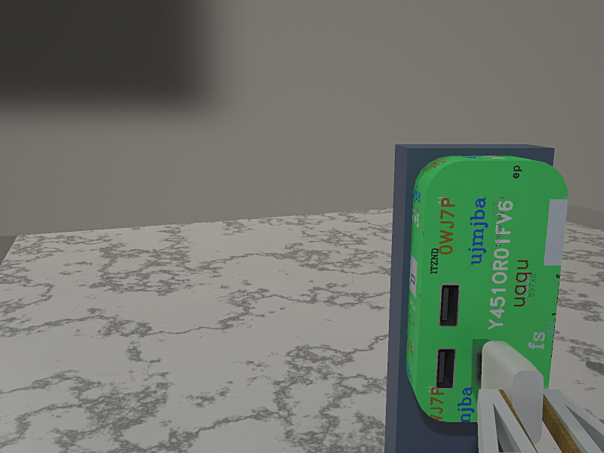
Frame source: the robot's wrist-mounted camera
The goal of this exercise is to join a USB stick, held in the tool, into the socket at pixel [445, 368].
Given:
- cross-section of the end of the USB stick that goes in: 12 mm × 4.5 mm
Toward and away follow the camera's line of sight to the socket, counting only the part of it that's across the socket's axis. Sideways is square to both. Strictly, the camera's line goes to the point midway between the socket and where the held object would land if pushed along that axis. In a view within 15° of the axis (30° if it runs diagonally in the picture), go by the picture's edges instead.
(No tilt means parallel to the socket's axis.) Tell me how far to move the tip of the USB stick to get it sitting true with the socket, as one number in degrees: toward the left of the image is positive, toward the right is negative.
-4°
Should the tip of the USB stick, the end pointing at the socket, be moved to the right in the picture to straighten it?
Yes
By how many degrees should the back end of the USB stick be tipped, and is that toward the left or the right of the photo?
4°, toward the left.
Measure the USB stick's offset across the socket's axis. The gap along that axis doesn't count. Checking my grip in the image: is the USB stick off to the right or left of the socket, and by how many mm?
Right, 10 mm
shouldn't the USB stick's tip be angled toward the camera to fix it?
yes
